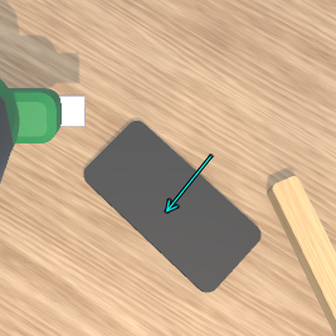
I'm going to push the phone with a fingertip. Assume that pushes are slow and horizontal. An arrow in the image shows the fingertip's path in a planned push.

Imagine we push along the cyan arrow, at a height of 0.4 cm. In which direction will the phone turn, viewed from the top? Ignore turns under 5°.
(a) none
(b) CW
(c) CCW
a
